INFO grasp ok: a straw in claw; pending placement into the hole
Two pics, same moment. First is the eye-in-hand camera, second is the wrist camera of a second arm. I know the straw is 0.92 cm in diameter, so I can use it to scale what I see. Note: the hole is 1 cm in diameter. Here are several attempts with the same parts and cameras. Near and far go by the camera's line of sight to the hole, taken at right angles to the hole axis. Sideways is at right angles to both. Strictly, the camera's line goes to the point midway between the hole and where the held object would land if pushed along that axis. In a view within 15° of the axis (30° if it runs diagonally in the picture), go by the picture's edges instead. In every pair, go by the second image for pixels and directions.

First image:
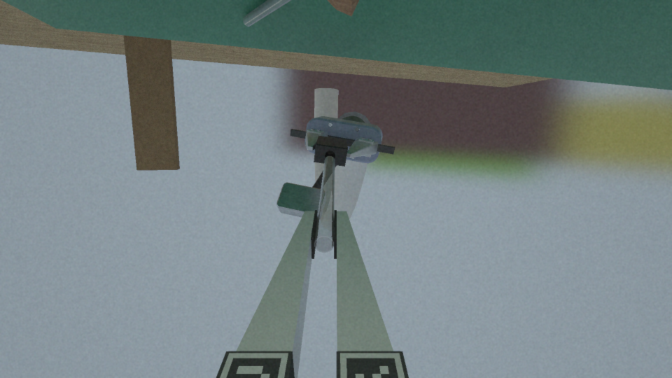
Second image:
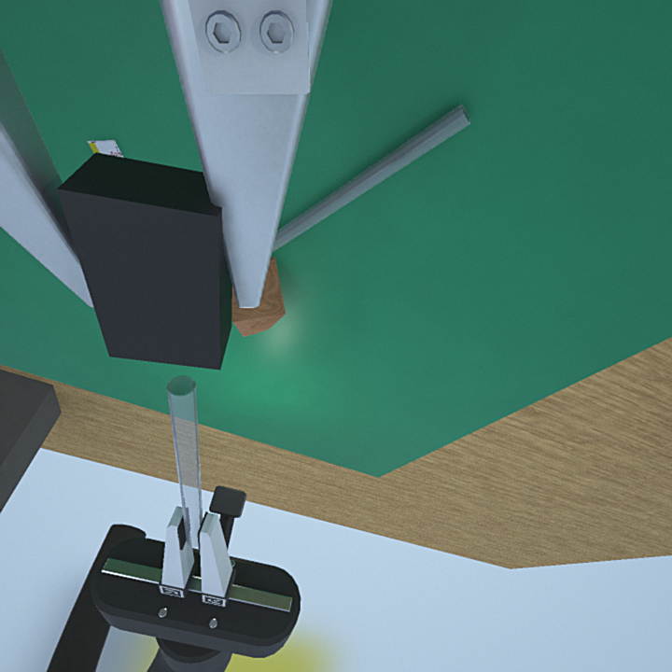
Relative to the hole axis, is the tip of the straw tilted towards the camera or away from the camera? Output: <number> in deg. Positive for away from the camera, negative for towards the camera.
3
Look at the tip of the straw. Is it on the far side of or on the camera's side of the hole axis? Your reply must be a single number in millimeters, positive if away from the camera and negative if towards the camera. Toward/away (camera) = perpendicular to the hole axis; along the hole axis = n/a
0

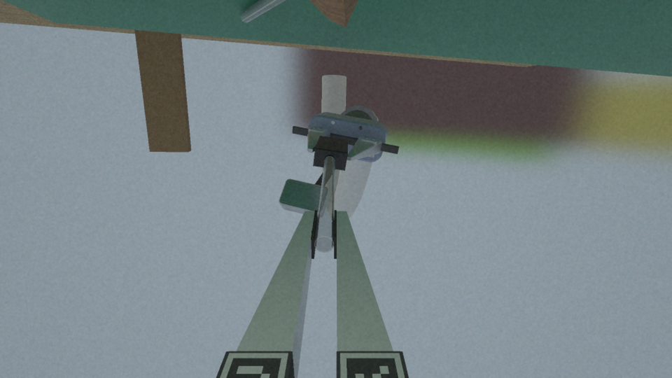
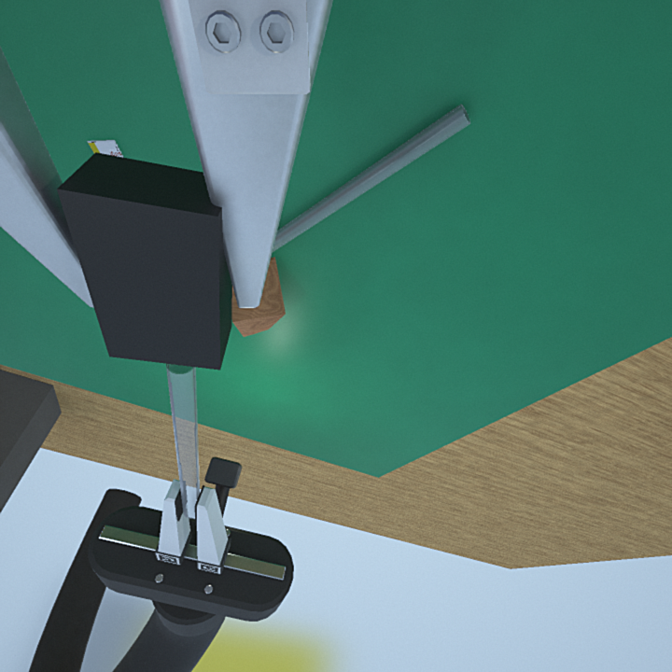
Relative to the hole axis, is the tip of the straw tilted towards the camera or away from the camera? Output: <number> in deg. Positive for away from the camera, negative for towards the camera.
-1
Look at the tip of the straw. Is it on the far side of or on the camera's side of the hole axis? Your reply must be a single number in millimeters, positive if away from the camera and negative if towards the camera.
3

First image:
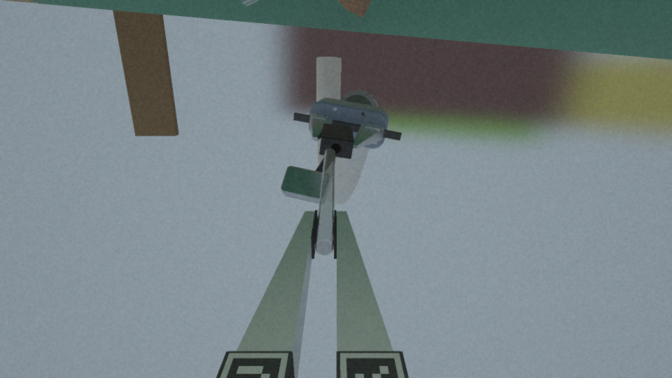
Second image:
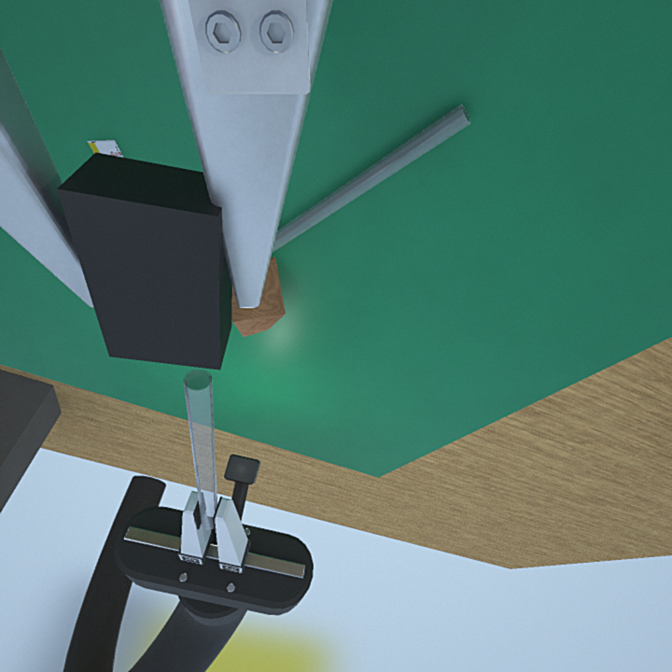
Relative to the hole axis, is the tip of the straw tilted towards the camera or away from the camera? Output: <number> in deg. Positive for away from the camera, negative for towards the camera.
0
